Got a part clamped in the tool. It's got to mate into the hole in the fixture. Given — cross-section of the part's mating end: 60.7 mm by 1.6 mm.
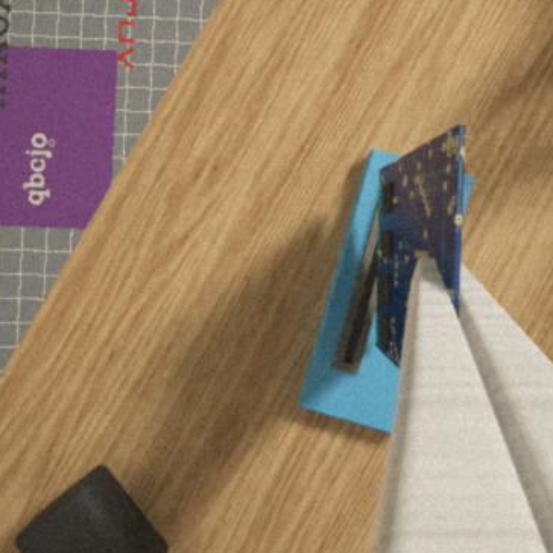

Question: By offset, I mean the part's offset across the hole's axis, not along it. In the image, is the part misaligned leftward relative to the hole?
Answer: No

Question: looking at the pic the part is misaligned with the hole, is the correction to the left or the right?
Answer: to the left

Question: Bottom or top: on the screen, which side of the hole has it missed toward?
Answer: top

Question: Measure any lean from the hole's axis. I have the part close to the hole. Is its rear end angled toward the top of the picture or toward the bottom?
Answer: Bottom

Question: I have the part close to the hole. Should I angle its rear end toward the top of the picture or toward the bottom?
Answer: Top

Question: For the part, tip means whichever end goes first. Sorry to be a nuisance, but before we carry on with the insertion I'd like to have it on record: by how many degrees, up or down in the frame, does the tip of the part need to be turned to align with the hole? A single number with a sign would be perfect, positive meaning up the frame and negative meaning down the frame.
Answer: -7°

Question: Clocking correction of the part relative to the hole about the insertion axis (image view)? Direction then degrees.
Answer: CW 16 deg

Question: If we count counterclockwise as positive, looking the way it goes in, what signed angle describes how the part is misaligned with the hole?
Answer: 16°
